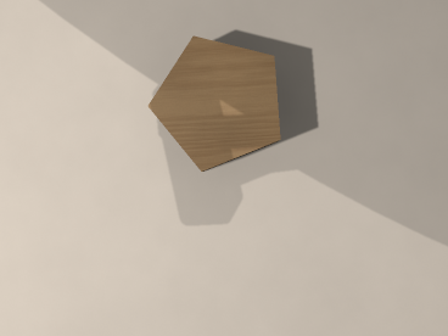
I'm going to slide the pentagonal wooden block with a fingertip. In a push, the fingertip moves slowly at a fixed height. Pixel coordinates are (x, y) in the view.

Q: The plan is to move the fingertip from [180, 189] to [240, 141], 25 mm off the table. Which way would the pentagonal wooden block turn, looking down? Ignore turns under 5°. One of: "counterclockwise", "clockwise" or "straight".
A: counterclockwise
